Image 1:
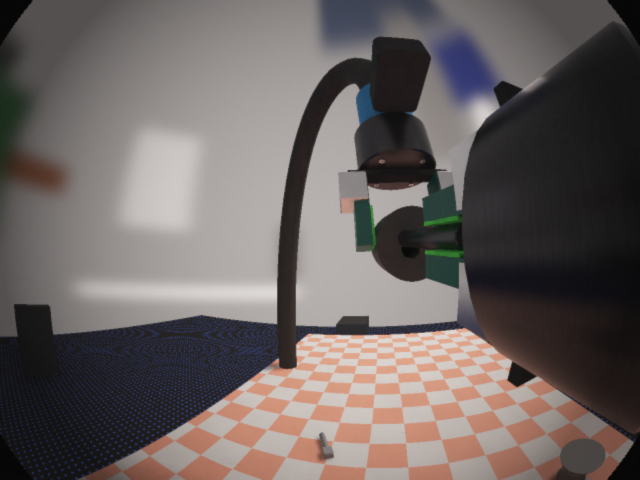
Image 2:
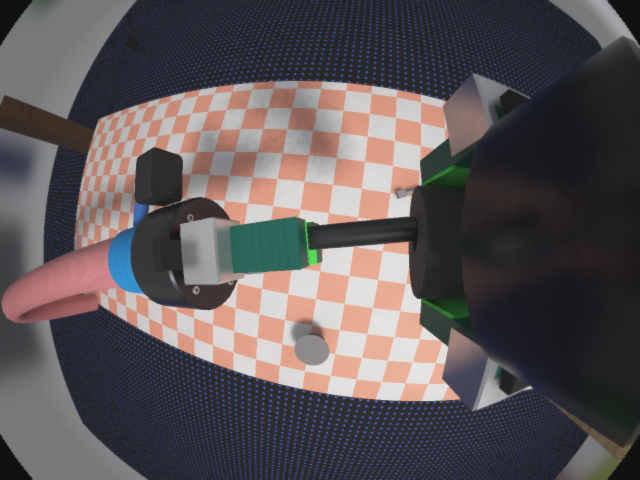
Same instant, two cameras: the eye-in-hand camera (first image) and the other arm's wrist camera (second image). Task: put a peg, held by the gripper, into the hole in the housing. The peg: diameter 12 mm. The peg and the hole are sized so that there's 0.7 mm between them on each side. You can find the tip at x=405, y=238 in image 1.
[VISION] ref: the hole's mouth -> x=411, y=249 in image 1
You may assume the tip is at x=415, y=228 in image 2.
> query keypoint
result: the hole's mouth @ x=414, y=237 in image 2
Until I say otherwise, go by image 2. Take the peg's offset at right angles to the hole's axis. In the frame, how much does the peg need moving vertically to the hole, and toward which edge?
4.3 mm, toward the bottom edge
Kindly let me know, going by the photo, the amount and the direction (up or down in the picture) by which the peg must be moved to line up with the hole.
Down, 4.3 mm
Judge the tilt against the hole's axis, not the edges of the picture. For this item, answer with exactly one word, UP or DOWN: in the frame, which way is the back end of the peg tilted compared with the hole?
DOWN
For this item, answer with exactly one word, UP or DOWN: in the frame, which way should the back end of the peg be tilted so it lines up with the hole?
UP
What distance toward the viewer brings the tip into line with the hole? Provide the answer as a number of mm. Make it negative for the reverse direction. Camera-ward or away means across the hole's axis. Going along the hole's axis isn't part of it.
-7.6
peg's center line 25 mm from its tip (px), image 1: x=419, y=237
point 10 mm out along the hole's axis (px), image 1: x=415, y=249
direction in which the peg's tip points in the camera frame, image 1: [0.01, 0.00, 1.00]
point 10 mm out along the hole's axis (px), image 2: x=395, y=237
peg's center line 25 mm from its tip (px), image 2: x=363, y=233
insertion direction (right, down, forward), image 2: [0.97, 0.00, -0.24]
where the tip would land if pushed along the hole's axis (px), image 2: x=417, y=228
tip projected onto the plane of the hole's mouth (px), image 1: x=405, y=238
